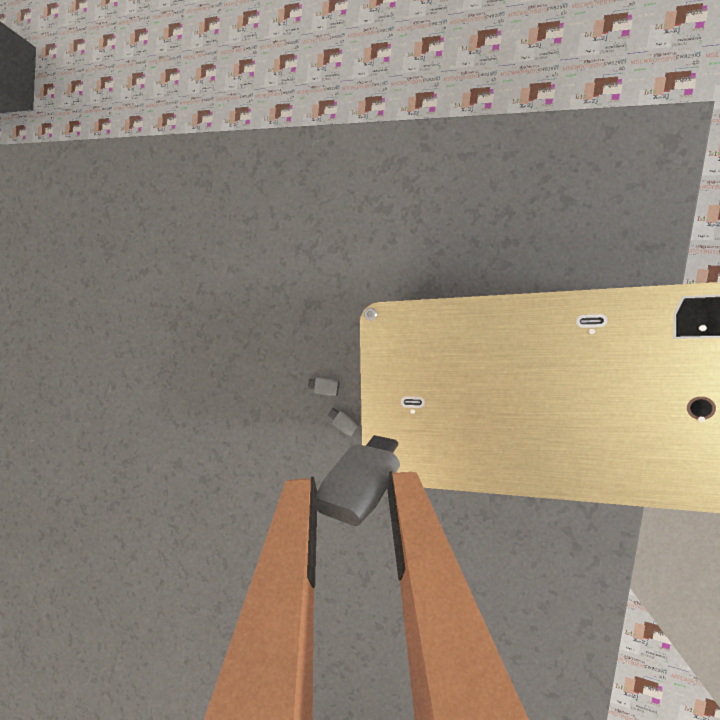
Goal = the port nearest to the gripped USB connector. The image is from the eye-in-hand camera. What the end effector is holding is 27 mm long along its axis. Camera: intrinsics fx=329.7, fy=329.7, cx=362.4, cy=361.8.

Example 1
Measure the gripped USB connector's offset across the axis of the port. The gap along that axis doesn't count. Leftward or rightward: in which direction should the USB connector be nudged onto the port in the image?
Rightward
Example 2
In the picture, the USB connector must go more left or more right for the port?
More right
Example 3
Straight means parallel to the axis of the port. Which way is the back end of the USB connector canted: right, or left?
It's canted left.
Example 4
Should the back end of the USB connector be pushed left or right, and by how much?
Right, 15°
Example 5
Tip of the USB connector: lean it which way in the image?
Left
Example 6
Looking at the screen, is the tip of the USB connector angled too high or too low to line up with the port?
Too high
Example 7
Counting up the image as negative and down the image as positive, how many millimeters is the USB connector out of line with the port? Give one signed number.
+2 mm
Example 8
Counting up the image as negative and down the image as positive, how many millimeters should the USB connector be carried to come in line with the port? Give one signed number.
-2 mm
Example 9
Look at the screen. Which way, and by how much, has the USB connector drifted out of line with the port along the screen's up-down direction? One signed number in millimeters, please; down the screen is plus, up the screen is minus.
+2 mm
